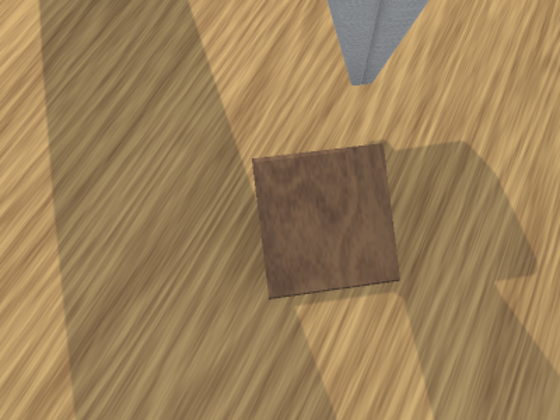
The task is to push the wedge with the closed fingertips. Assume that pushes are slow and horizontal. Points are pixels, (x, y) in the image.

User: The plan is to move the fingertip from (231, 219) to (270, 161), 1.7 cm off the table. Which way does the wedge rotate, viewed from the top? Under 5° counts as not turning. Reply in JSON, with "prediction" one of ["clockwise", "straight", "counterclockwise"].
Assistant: {"prediction": "clockwise"}

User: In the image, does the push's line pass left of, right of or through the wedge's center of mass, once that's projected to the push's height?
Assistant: Left of it

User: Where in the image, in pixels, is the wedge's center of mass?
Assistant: (323, 208)

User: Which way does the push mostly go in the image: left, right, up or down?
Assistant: up
